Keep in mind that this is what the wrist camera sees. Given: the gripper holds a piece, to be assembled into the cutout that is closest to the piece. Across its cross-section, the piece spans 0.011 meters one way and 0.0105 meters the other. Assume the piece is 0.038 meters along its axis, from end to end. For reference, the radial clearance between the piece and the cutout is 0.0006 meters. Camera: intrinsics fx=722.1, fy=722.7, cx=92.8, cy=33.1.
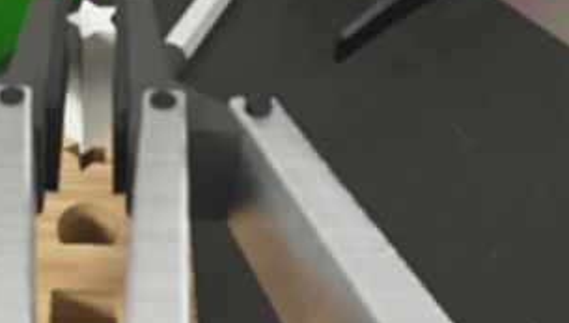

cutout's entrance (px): [90, 150]
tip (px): [90, 135]
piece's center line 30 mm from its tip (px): [92, 47]
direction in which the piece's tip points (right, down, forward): [-0.01, 0.71, 0.71]
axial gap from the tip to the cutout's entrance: 7 mm
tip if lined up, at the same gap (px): [90, 133]
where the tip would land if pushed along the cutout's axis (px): [90, 151]
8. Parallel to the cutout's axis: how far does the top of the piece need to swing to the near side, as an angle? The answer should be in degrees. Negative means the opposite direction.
0
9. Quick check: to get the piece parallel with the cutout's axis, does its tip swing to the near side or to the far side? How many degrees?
0°
